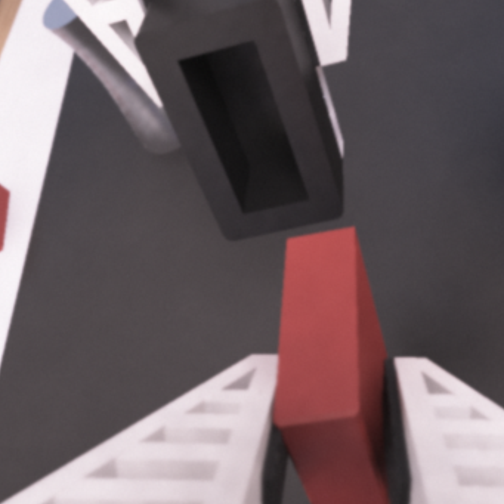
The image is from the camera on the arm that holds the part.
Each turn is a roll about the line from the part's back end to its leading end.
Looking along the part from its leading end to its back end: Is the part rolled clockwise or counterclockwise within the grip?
clockwise
